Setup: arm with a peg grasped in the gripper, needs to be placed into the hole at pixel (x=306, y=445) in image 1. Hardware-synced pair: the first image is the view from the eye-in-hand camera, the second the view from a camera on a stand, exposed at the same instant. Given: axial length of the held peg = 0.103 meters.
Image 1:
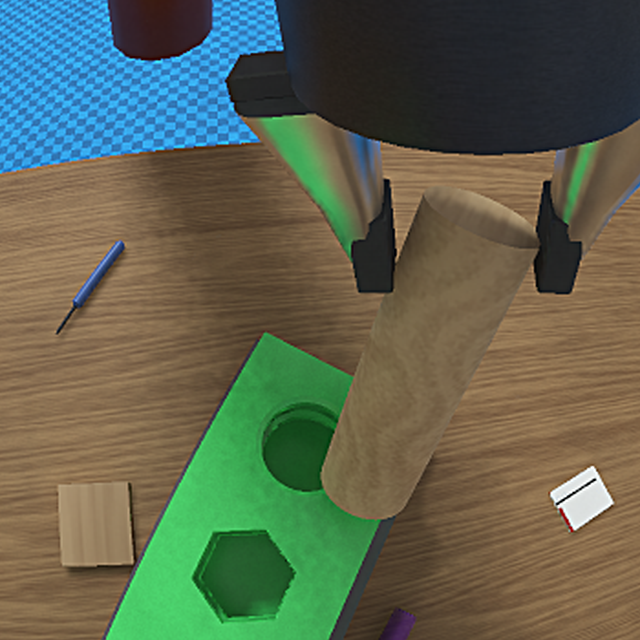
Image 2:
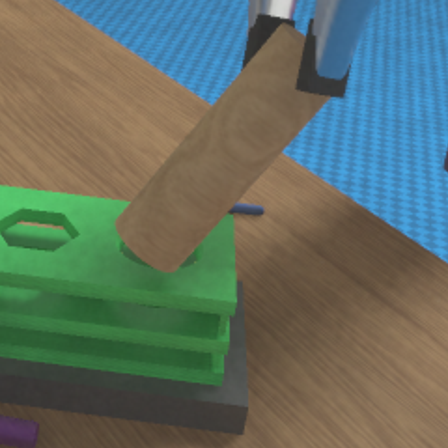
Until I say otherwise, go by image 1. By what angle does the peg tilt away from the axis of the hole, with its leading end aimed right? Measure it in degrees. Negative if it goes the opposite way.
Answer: -7
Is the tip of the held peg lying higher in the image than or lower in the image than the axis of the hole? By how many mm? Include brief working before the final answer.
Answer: Leading end at (365, 482), hole at (306, 445)
Gap along the axis ≈ 14.4 mm
Pushed straight in, it lands at (359, 488)
Its miss has a component of 39.0 px toward the bottom of the picture
Scale that way ≈ 2.64 px/mm
Offset = 39.0 / 2.64 = 14.8 mm
Answer: lower, 14.8 mm
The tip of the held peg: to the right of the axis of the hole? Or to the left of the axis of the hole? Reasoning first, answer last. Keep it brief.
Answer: Leading end at (365, 482), hole at (306, 445)
Gap along the axis ≈ 14.4 mm
Pushed straight in, it lands at (359, 488)
Its miss has a component of 55.3 px right
Scale that way ≈ 2.67 px/mm
Offset = 55.3 / 2.67 = 20.7 mm
Answer: right
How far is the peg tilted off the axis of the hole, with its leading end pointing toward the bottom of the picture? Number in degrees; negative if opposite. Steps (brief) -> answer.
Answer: Leading end at (365, 482)
50 mm back along its center line: (412, 374)
If it were straight, that would be at (394, 452)
The difference has a component of 87.6 px toward the top of the picture
At about 3.45 px/mm, that's 87.6 / 3.45 = 25.4 mm
Its upper end leans asin(25.4 / 50) = 31° that way, so its leading end points toward the bottom of the picture
Answer: +31
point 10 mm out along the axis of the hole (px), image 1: (308, 439)
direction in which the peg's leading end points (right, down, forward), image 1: [-0.37, 0.75, 0.54]
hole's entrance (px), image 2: (159, 244)
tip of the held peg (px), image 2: (146, 244)
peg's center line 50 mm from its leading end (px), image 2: (224, 153)
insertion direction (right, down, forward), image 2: [-0.09, 0.89, 0.45]
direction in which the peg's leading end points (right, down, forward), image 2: [-0.60, 0.73, 0.34]
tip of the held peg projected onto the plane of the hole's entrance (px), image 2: (142, 273)
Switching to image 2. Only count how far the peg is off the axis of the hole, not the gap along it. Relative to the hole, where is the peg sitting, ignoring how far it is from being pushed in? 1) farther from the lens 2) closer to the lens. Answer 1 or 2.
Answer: 2
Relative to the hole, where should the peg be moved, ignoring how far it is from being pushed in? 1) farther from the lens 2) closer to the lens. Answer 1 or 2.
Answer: 1
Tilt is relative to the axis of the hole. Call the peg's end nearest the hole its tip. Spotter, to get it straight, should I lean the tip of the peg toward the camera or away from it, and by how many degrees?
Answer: Away from the camera, 6°
